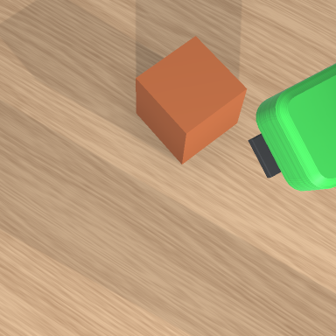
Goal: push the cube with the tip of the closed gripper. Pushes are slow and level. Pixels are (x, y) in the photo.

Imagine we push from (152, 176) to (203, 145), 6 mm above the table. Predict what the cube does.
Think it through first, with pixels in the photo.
In the photo, it goes mostly right.
The center of mass is at (188, 101). Projected to the push's height, it's at (186, 114).
The push's line passes below the center of mass.
Pushing right, below the center of mass, turns it counterclockwise.
Answer: It slides, and turns counterclockwise by about 30° (seen from above).
